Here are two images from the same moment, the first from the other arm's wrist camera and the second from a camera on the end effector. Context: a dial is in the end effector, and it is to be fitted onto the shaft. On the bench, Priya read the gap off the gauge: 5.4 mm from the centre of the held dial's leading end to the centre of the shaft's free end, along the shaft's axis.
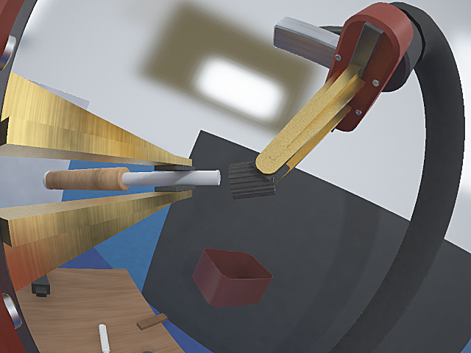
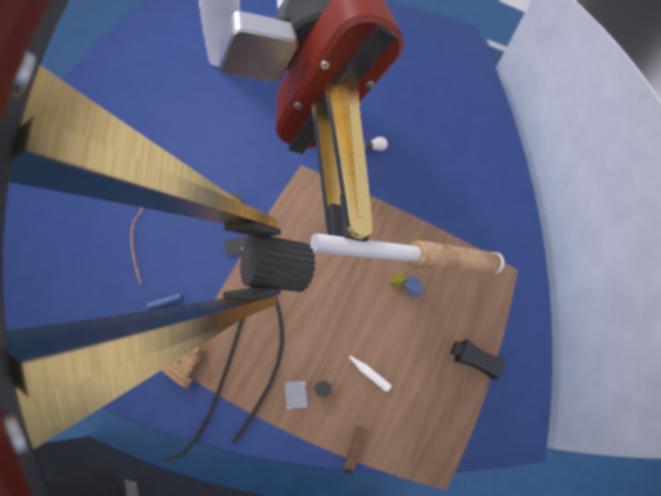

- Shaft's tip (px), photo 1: [218, 177]
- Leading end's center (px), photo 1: [232, 181]
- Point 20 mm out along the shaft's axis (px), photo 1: [258, 177]
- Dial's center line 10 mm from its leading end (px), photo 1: [250, 179]
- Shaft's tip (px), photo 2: [314, 242]
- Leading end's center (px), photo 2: [302, 267]
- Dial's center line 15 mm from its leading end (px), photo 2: [266, 262]
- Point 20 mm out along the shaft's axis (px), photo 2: [266, 237]
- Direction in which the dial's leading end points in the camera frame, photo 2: [0.81, 0.15, 0.57]
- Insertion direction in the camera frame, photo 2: [0.86, 0.08, 0.50]
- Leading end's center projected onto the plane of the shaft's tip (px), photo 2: [314, 268]
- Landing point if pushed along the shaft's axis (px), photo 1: [222, 181]

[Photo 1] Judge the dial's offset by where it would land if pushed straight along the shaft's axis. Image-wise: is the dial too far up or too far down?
Too far down

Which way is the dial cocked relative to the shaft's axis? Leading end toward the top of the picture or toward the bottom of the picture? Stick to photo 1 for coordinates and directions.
Down

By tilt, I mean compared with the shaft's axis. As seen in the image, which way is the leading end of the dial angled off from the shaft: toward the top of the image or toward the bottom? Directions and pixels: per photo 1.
bottom

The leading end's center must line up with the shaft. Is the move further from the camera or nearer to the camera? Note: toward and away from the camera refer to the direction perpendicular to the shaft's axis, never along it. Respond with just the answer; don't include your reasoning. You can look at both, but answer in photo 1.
Nearer

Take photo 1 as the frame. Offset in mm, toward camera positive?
-9.9 mm

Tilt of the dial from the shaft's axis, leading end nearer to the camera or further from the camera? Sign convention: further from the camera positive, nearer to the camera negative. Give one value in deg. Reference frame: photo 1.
2.2

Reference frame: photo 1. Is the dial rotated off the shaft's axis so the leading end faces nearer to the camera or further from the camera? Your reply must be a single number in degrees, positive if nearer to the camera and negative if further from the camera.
-2.2

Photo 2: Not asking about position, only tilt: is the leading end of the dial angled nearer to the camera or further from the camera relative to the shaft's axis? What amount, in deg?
5.1° further

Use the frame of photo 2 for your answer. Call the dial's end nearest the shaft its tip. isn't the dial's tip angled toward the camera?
no
